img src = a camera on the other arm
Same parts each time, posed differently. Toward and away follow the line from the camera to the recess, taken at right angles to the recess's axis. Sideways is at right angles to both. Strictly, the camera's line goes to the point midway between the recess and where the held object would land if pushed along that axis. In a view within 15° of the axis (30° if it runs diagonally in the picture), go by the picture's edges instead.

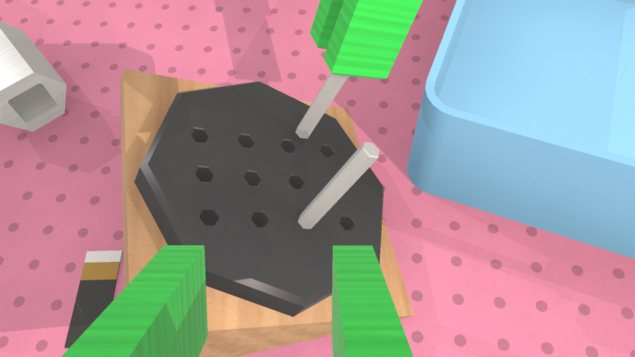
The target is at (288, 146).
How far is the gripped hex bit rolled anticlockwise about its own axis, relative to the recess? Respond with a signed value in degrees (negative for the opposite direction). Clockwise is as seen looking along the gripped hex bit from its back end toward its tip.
0

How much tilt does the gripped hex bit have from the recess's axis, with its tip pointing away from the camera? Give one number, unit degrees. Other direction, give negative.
2

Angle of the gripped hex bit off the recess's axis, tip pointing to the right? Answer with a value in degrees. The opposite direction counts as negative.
2

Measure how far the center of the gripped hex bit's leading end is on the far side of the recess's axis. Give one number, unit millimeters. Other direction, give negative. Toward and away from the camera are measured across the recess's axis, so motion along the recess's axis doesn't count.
6.8
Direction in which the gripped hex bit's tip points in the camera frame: [-0.41, 0.55, 0.73]
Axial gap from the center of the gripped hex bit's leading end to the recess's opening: 1.4 mm

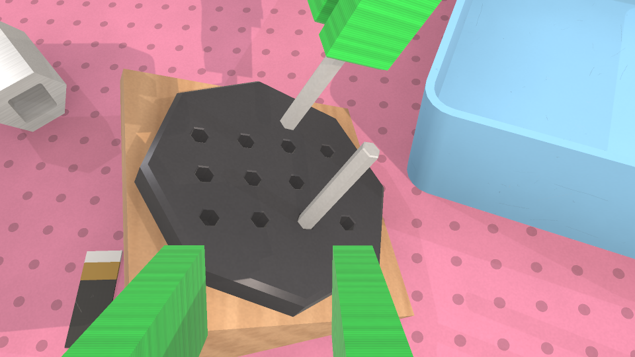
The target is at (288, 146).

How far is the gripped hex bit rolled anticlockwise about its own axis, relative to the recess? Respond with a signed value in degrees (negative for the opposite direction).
-5

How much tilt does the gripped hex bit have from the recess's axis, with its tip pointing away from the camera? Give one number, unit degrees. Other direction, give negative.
3

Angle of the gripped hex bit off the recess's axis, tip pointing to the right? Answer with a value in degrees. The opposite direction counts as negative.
-2

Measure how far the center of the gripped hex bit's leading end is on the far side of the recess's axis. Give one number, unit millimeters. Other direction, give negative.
-8.6
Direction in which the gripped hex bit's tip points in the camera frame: [-0.47, 0.50, 0.73]
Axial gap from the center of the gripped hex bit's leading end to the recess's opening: 15.2 mm

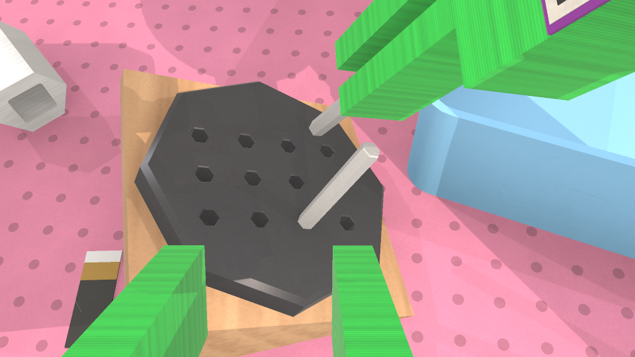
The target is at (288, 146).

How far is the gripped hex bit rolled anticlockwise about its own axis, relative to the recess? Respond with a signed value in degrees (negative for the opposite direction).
0

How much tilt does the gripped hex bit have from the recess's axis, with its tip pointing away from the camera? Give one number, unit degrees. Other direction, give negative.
20
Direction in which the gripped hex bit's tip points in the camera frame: [-0.40, 0.23, 0.89]
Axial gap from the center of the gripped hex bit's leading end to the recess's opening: 12.2 mm

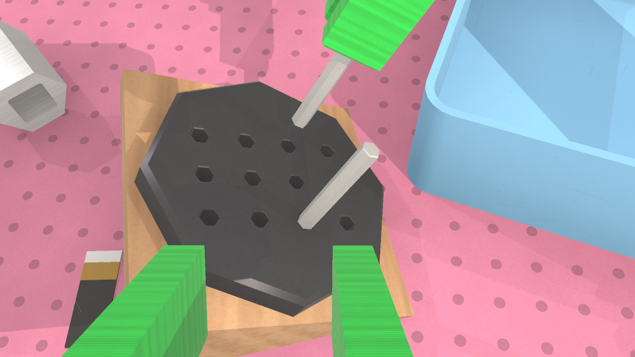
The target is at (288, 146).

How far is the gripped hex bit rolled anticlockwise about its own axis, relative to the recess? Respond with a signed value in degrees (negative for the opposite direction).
-18

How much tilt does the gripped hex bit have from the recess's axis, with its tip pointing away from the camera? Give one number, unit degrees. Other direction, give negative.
0

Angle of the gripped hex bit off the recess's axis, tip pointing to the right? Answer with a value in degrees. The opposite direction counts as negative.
0

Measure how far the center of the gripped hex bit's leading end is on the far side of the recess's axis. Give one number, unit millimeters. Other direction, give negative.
2.5
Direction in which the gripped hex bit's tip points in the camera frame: [-0.46, 0.54, 0.70]
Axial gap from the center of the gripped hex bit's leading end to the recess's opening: 8.2 mm

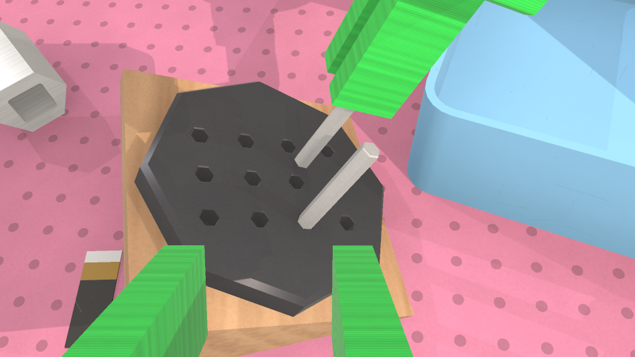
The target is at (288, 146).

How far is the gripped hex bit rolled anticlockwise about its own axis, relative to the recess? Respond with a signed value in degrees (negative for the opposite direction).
-8

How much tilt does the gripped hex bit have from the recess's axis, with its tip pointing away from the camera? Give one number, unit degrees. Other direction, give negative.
1

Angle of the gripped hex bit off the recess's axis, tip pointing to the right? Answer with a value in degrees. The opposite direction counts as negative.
-1

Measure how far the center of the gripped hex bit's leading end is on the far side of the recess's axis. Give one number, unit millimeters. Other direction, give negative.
-5.1
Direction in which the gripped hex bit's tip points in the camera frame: [-0.47, 0.53, 0.71]
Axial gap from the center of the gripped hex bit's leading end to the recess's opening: 2.7 mm

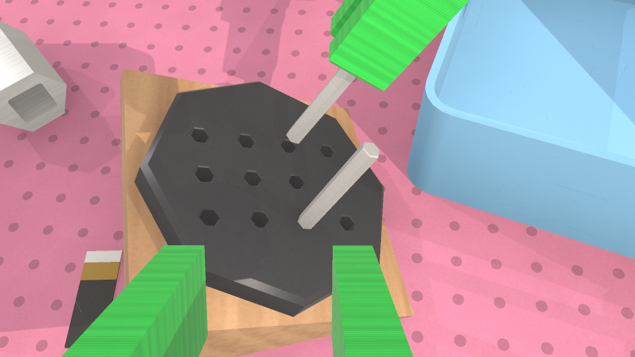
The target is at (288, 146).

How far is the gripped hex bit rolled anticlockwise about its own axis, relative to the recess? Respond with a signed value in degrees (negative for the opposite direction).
-4

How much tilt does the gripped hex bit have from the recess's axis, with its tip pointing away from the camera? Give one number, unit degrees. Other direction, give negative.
-4

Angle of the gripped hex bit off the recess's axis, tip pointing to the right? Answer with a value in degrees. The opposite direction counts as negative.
-4

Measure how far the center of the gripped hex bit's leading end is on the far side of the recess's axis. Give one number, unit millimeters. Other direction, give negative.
-3.9
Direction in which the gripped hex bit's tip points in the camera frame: [-0.53, 0.54, 0.65]
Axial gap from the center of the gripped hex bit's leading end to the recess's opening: 7.6 mm

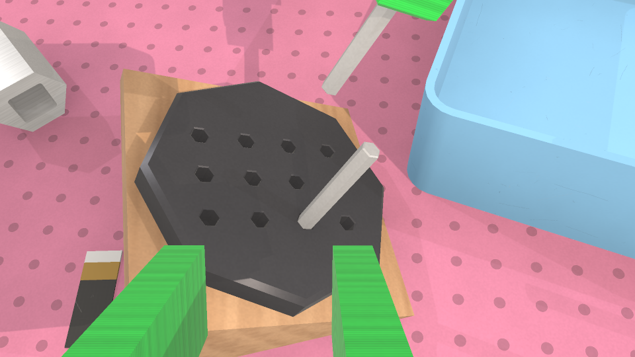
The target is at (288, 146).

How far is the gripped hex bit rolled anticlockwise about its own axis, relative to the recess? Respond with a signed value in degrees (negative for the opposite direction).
0

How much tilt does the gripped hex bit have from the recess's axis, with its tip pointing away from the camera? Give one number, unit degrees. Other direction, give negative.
0

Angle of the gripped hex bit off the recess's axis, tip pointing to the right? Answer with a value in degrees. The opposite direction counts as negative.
0

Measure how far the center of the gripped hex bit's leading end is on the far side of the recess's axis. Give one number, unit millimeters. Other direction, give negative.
0.0
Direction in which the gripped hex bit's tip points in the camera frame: [-0.46, 0.54, 0.70]
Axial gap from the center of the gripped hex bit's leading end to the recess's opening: 26.3 mm

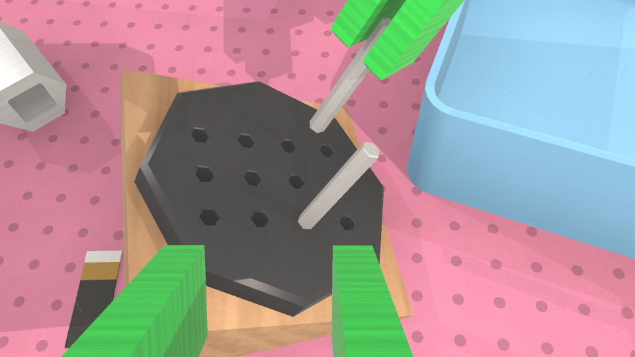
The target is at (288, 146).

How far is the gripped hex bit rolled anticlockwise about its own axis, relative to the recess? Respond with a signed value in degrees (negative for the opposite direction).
21

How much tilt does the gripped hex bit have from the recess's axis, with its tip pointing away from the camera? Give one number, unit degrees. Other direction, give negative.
2

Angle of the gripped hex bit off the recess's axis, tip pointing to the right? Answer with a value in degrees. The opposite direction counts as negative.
0

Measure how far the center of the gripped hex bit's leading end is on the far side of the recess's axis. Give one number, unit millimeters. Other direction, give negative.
2.2
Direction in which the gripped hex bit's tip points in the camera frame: [-0.44, 0.53, 0.73]
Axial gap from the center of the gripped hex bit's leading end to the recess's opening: 10.9 mm
